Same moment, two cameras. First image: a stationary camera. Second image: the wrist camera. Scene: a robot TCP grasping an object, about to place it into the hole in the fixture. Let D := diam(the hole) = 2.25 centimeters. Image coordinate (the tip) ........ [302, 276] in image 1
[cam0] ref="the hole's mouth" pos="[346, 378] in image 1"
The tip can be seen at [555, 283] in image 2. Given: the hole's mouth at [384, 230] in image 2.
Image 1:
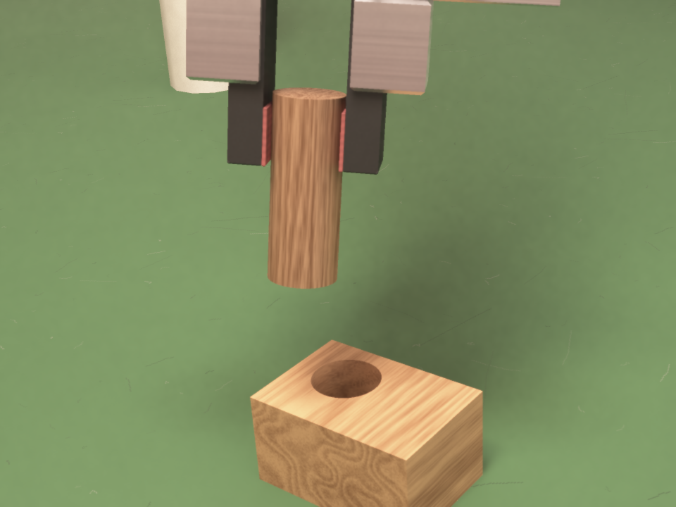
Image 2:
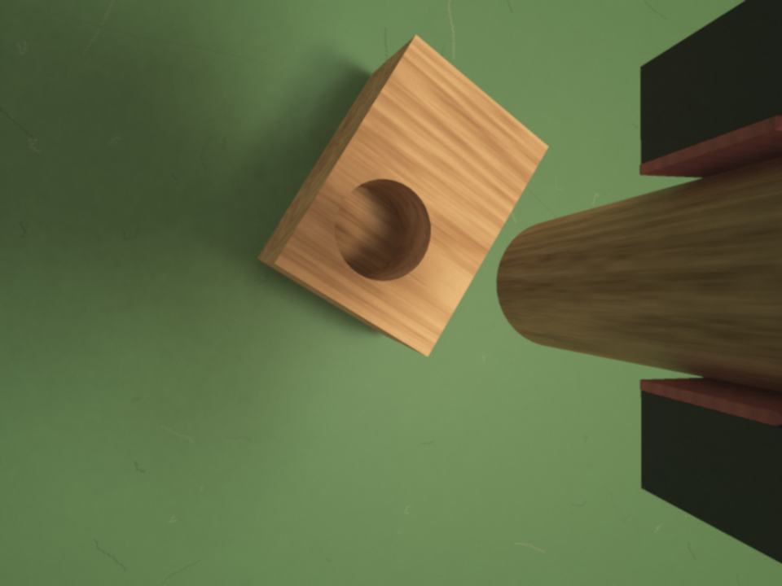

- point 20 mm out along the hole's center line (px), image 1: [342, 323]
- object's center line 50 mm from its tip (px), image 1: [309, 104]
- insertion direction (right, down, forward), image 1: [0.06, 0.90, 0.43]
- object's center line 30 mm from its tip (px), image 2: [688, 278]
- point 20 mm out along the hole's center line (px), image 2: [418, 229]
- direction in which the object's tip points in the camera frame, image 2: [-0.19, 0.00, 0.98]
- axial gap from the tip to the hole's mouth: 43 mm
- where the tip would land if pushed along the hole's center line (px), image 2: [441, 269]
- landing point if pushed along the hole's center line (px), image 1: [313, 403]
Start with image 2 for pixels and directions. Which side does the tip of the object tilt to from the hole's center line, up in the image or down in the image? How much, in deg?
down, 5 degrees
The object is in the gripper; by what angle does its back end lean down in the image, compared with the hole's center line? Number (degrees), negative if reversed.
-5
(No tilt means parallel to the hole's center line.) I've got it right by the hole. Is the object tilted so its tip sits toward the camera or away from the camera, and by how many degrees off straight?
Tip away from the camera, 9°
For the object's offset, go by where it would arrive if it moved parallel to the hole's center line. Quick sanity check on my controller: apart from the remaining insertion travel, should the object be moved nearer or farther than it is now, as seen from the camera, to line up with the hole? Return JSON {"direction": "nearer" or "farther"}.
{"direction": "nearer"}
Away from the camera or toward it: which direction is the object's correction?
Toward the camera.
